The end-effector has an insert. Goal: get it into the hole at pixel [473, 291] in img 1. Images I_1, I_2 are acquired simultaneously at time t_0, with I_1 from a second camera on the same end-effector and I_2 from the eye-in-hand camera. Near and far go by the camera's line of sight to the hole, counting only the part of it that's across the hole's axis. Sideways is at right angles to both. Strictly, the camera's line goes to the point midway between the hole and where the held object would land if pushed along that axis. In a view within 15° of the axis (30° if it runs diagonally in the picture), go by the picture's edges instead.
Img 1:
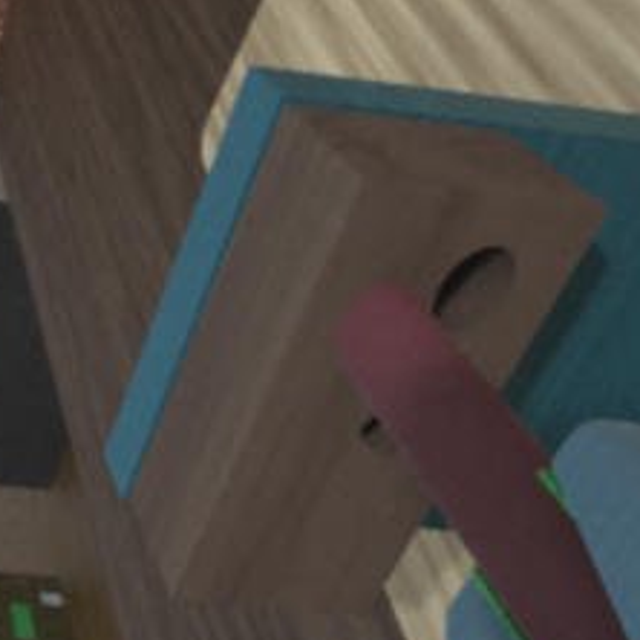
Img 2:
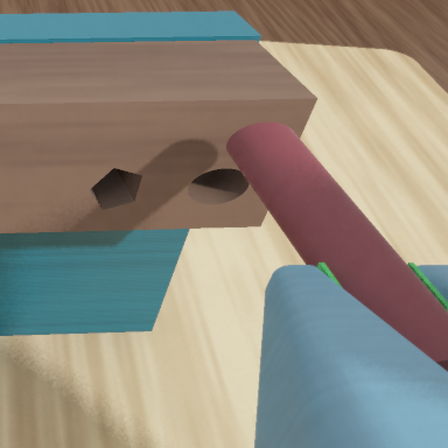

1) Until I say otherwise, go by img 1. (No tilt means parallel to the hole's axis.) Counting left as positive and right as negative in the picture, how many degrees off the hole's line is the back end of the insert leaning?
2°

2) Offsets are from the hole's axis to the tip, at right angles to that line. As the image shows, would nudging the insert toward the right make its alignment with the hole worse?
No

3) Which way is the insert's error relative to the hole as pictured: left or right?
Left

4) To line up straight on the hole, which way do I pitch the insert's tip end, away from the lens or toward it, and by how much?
Away from the lens, 2°

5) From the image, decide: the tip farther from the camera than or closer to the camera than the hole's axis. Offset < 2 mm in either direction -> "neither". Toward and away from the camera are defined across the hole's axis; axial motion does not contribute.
Closer

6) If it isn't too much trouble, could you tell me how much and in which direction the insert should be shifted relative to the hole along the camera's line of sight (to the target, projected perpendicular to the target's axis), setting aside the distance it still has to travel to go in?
11.8 mm away from the camera
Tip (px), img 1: x=374, y=325
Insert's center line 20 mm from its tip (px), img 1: x=462, y=442
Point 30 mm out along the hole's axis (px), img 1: x=636, y=449
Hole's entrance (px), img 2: x=218, y=186
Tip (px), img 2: x=260, y=142
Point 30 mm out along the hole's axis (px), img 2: x=302, y=302
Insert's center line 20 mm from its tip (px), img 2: x=319, y=219
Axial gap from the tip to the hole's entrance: 8.3 mm
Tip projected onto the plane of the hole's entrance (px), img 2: x=237, y=116
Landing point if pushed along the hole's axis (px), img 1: x=342, y=287
